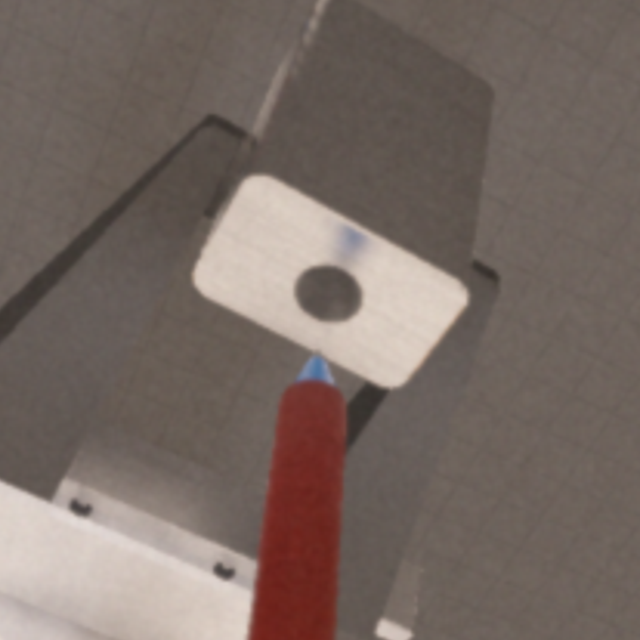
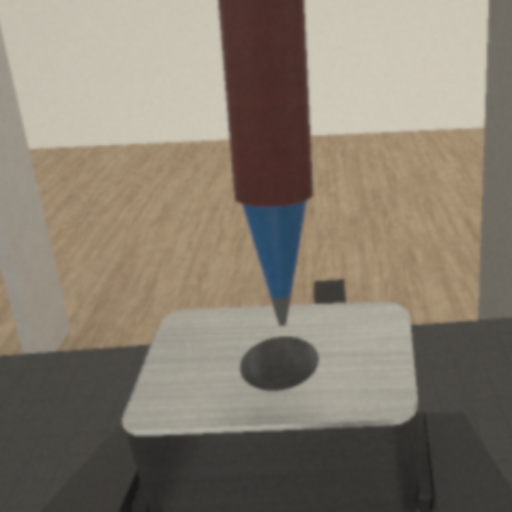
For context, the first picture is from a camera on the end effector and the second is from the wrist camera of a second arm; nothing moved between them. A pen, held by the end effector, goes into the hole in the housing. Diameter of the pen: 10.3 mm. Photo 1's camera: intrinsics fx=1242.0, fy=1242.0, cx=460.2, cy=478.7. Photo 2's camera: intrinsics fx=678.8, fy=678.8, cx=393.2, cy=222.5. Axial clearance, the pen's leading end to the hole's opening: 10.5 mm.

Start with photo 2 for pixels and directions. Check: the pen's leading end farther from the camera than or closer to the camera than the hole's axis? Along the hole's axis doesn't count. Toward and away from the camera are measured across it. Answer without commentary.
closer
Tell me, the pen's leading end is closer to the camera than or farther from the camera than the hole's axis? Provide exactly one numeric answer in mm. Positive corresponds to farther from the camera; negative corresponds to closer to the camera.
-4.1
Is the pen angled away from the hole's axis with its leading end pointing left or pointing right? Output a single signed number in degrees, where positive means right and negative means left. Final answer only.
-3
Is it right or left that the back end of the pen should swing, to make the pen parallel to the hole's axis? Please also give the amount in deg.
left, 3 degrees
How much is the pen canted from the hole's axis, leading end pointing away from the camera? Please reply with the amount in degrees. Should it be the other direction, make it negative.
-13
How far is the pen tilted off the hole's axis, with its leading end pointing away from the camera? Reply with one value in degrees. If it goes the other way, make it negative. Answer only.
-13
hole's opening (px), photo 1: [328, 294]
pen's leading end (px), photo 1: [318, 352]
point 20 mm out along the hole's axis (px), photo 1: [308, 368]
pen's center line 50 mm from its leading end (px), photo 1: [301, 525]
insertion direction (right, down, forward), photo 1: [0.08, -0.69, 0.72]
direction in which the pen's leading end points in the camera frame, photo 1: [-0.05, -0.54, 0.84]
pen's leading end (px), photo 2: [282, 324]
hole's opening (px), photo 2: [279, 362]
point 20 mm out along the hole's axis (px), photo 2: [264, 253]
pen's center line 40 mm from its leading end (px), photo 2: [263, 28]
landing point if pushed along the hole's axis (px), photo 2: [289, 379]
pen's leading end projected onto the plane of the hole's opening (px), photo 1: [328, 314]
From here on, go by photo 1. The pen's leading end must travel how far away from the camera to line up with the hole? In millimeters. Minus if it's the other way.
-4.2
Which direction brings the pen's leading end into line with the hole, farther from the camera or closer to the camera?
closer
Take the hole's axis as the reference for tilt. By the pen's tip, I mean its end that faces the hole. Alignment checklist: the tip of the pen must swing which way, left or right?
right
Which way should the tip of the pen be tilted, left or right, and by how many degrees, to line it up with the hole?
Right, 4 degrees
